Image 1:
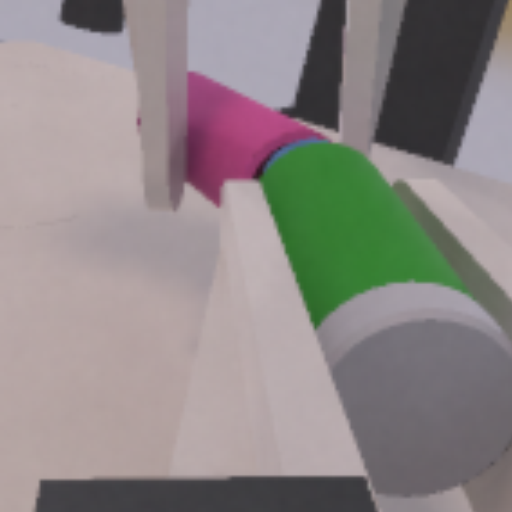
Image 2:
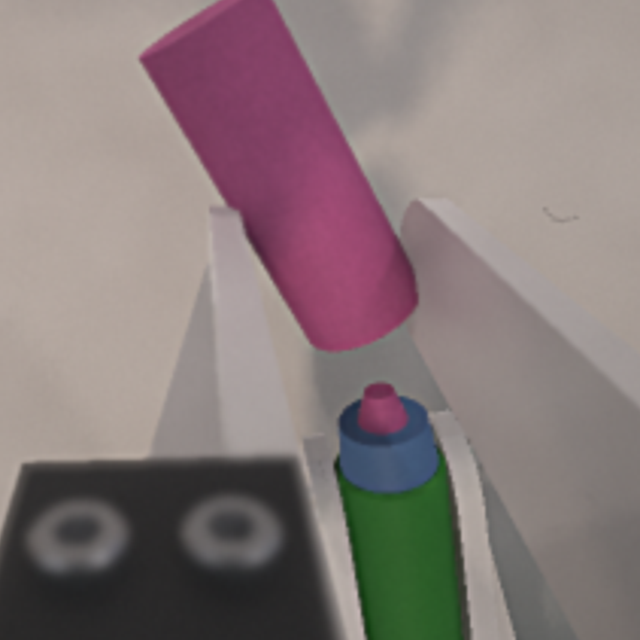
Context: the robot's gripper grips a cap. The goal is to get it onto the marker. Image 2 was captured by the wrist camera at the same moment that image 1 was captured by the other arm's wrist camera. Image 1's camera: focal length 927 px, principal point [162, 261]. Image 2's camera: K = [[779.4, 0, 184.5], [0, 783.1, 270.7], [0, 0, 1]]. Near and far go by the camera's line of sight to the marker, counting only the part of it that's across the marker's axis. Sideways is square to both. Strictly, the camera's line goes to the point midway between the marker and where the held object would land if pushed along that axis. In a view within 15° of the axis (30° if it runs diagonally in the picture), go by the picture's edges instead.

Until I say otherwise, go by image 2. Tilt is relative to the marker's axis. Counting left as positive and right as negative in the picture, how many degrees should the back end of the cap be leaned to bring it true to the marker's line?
-19°
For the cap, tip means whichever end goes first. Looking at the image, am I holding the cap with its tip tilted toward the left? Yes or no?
No
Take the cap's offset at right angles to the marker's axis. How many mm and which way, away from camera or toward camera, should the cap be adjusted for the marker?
5 mm toward the camera.
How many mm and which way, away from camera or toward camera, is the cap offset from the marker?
5 mm away from the camera.
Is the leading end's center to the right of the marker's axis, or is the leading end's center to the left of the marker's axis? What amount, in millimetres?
1 mm left
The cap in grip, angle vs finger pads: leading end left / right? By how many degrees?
29° right
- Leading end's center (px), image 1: [294, 189]
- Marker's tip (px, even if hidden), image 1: [304, 175]
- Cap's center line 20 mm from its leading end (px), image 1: [239, 154]
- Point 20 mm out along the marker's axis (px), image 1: [285, 136]
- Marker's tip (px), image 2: [379, 390]
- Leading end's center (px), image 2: [363, 311]
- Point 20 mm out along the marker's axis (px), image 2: [361, 263]
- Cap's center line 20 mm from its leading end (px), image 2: [299, 197]
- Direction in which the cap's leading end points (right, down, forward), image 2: [0.51, 0.79, 0.33]
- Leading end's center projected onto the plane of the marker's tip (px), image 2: [371, 371]
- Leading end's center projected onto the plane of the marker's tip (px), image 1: [304, 212]
